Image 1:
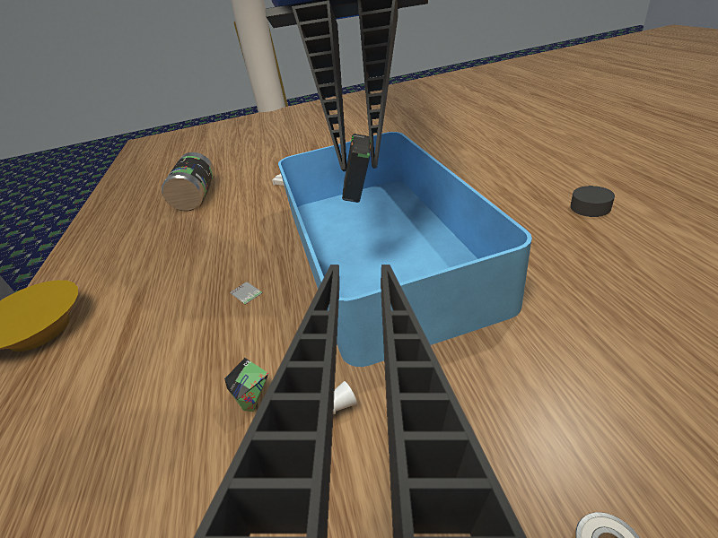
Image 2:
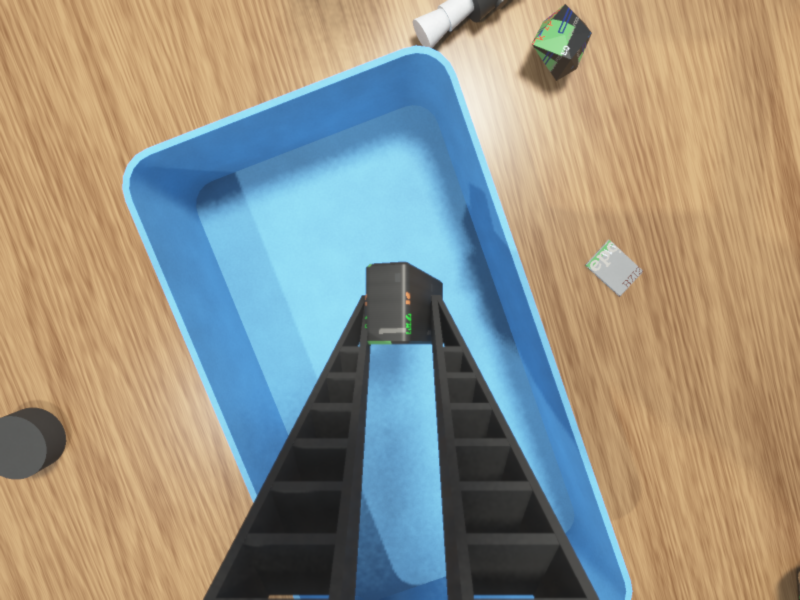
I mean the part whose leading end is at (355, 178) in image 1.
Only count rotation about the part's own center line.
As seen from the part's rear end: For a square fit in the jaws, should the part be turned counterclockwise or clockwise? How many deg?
19 deg clockwise
